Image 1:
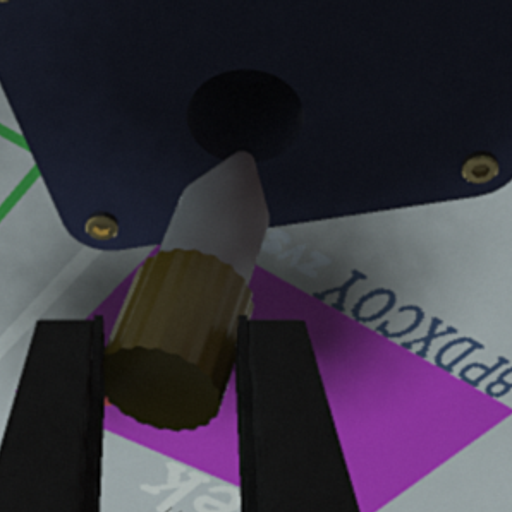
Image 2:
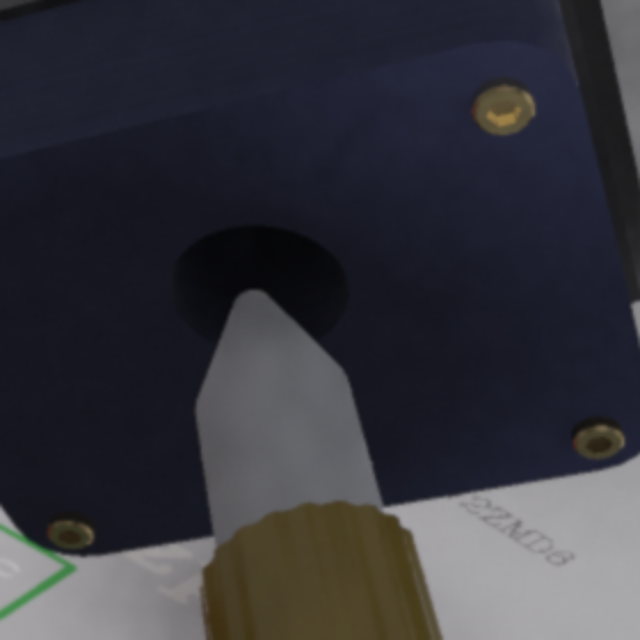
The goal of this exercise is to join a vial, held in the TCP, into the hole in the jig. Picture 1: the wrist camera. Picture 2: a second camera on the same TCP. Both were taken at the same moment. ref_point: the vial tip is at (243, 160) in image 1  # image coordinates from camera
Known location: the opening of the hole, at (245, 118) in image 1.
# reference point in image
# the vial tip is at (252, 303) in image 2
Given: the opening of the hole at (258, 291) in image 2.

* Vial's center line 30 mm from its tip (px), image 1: (179, 333)
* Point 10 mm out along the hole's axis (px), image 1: (242, 170)
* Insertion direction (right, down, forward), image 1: [0.07, -0.78, 0.62]
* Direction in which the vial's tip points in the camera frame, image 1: [0.28, -0.76, 0.59]
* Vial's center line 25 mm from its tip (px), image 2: (313, 590)
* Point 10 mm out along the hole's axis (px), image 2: (252, 388)
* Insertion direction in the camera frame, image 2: [0.03, -0.60, 0.80]
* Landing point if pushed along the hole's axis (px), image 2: (255, 263)
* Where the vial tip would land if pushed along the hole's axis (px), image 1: (244, 138)

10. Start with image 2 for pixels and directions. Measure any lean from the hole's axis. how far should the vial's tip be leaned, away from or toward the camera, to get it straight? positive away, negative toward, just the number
-2°

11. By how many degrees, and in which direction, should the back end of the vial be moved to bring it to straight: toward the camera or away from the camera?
2°, away from the camera

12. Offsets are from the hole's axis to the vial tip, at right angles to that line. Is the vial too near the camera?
Yes

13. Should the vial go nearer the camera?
No

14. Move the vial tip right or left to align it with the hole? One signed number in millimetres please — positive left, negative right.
-0.5

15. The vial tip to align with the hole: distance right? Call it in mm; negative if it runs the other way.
0.5
